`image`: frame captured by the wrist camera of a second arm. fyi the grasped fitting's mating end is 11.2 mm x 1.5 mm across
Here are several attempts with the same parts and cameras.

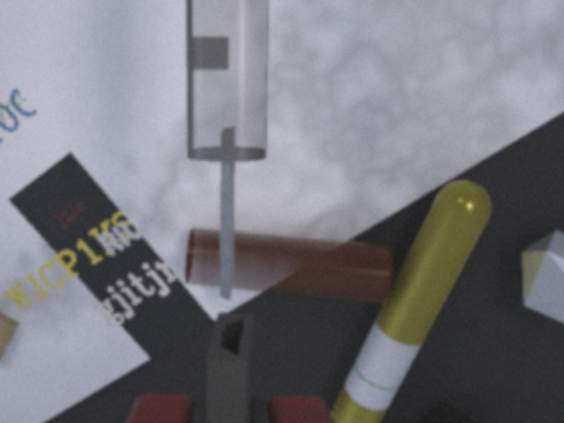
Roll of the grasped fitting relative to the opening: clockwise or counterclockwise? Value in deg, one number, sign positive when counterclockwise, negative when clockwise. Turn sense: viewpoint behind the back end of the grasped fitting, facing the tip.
2
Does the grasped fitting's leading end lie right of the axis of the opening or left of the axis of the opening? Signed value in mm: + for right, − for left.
-0.8
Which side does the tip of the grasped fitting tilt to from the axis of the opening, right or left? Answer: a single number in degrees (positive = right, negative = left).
0
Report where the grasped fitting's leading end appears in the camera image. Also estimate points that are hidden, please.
(227, 288)
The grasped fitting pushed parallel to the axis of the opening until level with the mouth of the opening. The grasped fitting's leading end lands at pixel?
(226, 352)

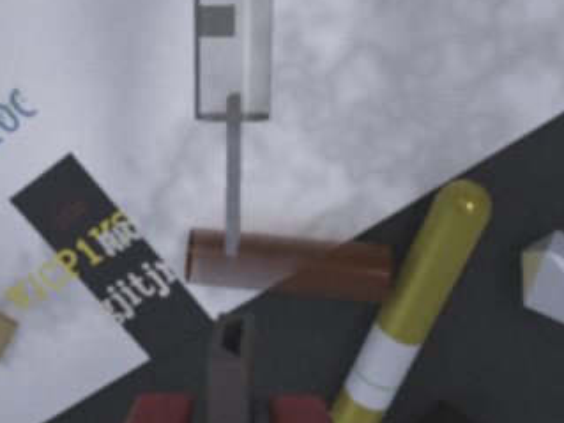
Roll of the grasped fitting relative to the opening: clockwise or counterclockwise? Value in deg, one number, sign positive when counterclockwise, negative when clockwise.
0
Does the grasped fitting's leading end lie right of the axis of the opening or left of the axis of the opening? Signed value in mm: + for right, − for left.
0.0
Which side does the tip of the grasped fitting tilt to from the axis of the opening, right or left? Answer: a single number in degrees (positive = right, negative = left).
0
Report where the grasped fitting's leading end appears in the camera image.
(232, 246)
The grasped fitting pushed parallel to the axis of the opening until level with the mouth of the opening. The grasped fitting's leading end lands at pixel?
(232, 334)

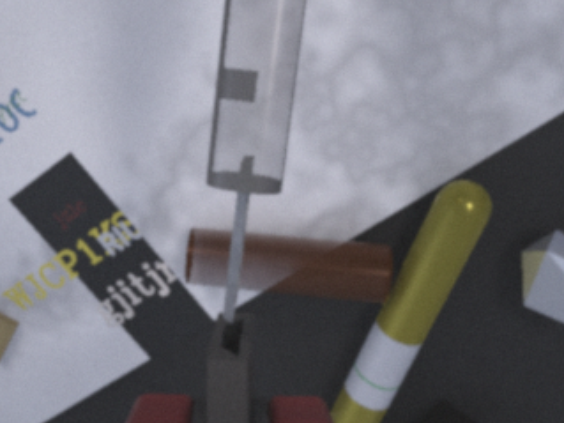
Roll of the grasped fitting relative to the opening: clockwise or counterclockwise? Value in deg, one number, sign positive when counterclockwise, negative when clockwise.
0
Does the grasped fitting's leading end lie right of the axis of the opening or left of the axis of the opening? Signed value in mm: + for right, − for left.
-0.4
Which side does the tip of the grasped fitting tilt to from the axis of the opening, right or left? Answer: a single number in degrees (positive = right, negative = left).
-6
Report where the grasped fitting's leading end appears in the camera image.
(229, 309)
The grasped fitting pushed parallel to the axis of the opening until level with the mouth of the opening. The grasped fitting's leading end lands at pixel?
(229, 342)

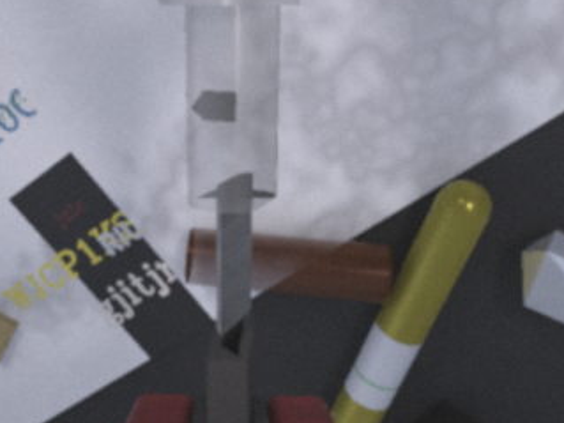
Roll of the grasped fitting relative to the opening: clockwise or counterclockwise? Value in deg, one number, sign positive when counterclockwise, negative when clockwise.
-20
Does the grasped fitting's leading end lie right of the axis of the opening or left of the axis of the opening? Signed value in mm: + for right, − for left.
0.0
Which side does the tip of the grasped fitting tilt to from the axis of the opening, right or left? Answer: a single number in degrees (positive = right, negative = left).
0
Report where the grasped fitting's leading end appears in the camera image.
(232, 321)
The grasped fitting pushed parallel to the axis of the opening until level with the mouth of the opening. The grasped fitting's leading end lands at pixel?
(232, 334)

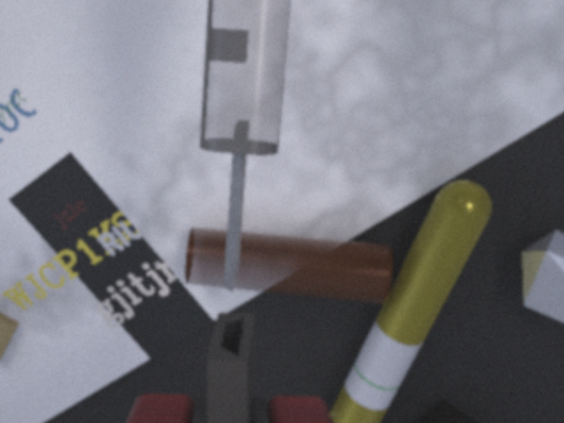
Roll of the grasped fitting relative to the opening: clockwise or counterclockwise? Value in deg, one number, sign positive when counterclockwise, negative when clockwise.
0
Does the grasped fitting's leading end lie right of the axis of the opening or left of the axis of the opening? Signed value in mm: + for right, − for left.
-0.3
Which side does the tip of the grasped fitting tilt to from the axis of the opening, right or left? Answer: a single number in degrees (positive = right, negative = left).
-4
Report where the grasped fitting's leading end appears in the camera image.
(230, 279)
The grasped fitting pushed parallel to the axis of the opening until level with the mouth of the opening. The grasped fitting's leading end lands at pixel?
(230, 348)

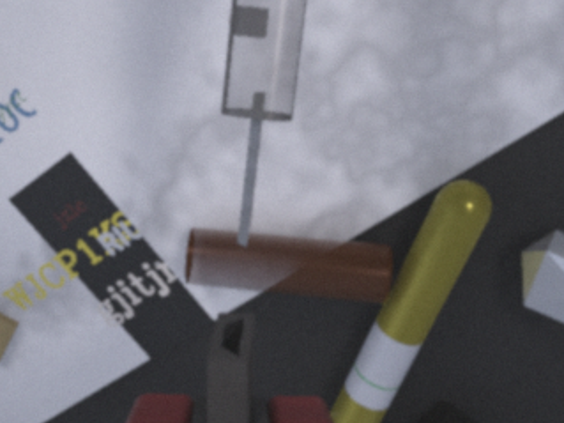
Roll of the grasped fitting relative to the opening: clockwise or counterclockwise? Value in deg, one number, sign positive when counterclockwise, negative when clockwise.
0
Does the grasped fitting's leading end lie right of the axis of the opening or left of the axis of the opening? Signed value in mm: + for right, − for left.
1.6
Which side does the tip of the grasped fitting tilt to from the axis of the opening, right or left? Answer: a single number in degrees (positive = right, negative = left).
-6
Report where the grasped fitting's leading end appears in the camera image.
(243, 236)
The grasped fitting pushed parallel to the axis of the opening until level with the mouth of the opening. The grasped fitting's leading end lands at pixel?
(242, 321)
